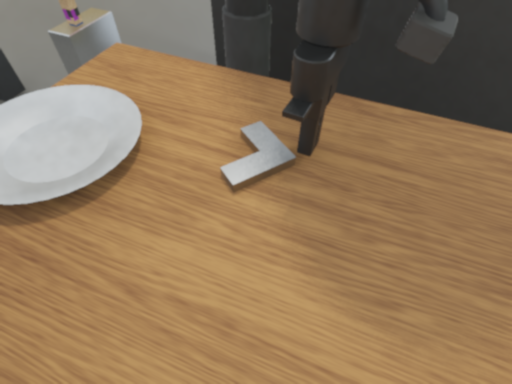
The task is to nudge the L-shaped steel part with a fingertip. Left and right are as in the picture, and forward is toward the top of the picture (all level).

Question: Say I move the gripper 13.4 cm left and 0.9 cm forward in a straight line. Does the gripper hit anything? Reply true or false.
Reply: true
